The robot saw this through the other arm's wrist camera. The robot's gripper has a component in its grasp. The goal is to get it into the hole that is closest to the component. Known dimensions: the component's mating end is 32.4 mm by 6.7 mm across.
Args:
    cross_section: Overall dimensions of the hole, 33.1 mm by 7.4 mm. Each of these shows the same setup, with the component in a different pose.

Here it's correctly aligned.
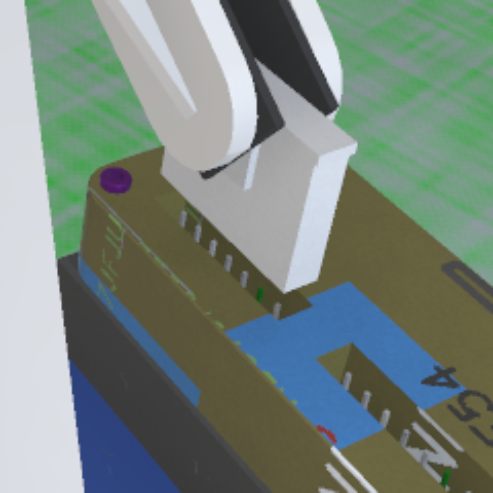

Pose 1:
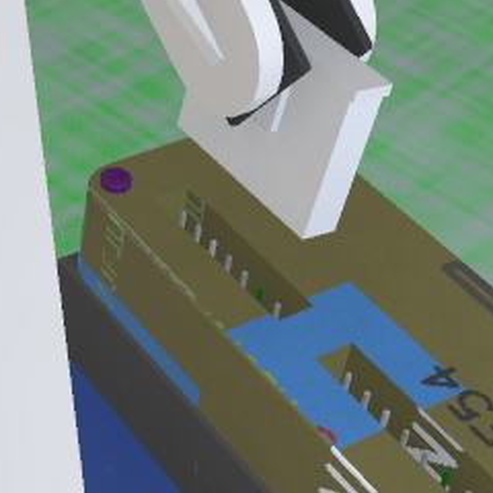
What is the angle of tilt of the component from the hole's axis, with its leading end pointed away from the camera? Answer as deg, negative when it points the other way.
-5
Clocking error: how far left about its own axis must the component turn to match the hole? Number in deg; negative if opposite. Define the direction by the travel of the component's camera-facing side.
0
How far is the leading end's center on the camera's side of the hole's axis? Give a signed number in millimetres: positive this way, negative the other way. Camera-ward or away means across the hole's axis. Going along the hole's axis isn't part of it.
-4
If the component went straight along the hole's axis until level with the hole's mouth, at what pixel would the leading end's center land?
(240, 235)

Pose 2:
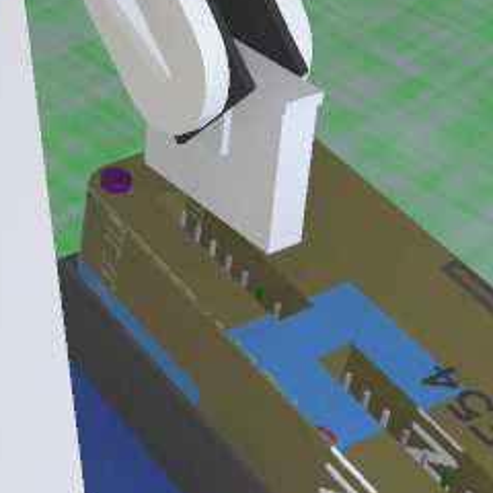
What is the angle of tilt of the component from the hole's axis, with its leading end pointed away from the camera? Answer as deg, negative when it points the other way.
-6
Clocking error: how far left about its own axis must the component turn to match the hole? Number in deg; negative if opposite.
+1
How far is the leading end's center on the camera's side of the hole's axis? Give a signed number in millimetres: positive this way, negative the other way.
-6
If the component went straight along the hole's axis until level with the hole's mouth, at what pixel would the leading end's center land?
(215, 222)
